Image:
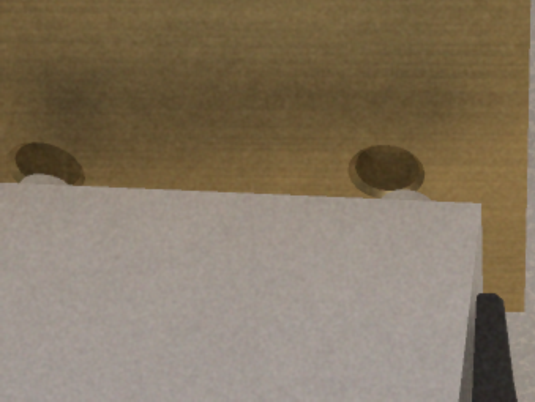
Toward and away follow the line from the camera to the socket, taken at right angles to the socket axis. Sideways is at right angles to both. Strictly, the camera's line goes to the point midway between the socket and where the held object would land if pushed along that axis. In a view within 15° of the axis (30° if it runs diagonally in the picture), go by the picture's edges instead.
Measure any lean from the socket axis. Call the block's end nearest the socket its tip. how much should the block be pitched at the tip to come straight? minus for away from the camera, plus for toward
+2°

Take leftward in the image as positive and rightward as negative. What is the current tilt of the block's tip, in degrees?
-4°

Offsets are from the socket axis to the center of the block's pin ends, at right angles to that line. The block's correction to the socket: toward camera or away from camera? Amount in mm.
Away from camera, 3.5 mm.

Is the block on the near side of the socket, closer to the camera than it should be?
Yes

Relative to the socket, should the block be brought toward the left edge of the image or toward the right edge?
It should be brought toward the left edge.

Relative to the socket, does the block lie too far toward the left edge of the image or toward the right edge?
It lies too far toward the right edge.
